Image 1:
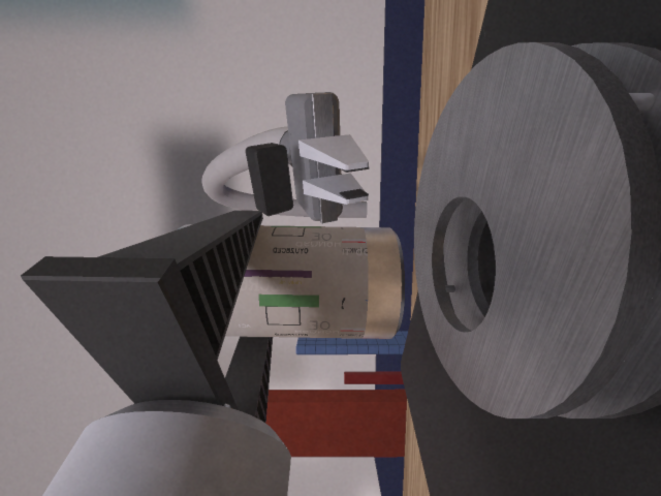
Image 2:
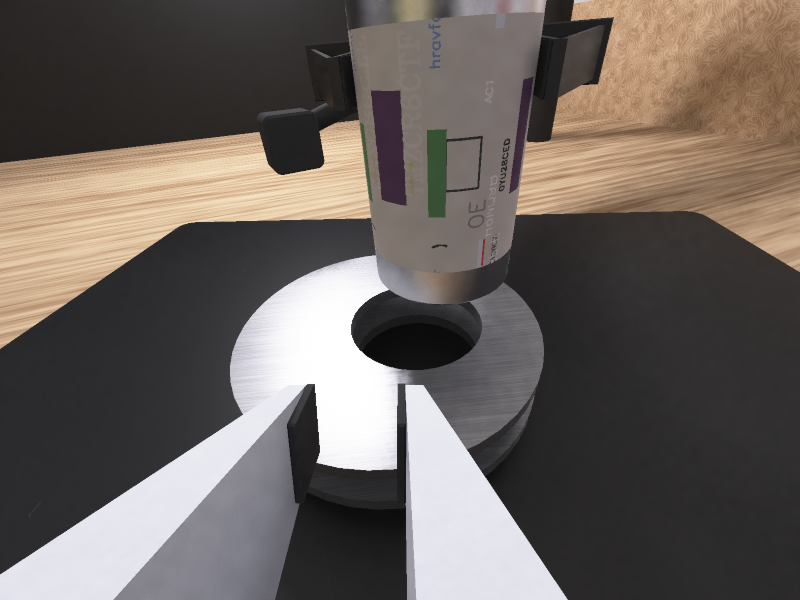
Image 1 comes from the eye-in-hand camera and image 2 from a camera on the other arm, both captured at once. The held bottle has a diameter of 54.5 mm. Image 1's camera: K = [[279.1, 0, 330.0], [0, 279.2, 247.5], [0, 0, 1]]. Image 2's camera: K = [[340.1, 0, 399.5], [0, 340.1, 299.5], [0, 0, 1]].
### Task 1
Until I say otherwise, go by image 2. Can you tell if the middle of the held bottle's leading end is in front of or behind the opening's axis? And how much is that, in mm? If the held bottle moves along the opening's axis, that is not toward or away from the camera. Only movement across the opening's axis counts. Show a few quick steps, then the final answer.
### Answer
Image 2: leading end at (441, 269), opening at (415, 321)
Image 1: leading end at (391, 282), opening at (456, 263)
Let g be the gap along the axis, d the offset away from image 2's camera, and s the offset to the right in image 2
s ≈ 12.0 mm
In image 2 it looks 21.9 mm out along the axis: 0.77 g + 0.63 d - 0.03 s = 21.9
In image 1 it looks 29.8 mm out along the axis: 0.91 g - 0.34 d + 0.24 s = 29.8
Solving: g = 29.4 mm, d = -0.6 mm
=> In front, 0.6 mm
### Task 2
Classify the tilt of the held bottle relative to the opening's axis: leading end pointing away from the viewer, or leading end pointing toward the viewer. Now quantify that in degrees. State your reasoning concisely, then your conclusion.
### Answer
If it were straight, the held bottle would be seen about 59° from end-on
It's seen about 58° from end-on
Its tail end leans 59 - 58 = 1° toward the viewer, so its leading end points away from the viewer
=> Away, 1°
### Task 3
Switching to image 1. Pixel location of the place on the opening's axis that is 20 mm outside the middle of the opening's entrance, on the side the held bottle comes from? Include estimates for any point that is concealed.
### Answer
(414, 263)
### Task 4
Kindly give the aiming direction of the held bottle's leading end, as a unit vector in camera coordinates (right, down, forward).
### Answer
[1.00, 0.02, 0.00]
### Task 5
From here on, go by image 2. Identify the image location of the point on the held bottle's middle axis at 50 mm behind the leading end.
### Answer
(442, 145)
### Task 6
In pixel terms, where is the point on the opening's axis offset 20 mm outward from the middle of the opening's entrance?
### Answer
(414, 287)
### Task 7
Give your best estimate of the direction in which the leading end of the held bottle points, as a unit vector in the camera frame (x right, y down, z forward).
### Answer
[0.07, 0.80, 0.59]
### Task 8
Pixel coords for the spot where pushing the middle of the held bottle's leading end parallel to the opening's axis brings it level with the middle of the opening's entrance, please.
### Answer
(440, 322)
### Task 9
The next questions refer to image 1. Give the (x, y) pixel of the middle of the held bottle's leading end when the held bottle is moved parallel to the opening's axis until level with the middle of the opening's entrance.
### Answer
(449, 282)
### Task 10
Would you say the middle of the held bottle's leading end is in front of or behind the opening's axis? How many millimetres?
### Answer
Behind, 7.9 mm
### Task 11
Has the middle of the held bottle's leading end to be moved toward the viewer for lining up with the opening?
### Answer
Yes
